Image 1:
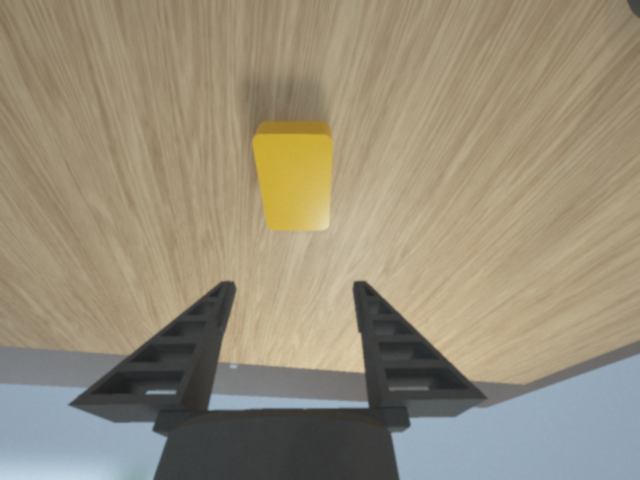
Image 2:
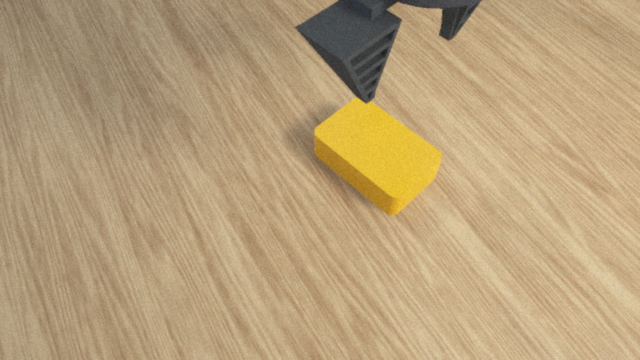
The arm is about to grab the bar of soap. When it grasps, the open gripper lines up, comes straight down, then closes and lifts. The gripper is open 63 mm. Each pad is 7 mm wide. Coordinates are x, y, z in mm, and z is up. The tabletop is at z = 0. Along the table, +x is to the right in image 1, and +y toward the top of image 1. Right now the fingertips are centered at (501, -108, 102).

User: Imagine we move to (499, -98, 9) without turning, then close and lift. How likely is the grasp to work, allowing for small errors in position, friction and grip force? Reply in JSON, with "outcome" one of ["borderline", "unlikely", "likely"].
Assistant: {"outcome": "likely"}

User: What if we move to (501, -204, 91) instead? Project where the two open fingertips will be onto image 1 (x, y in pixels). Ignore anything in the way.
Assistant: (265, 343) and (340, 342)

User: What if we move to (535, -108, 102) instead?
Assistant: (297, 284) and (413, 283)

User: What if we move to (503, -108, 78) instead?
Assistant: (248, 251) and (351, 252)

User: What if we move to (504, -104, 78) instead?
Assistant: (247, 247) and (352, 248)
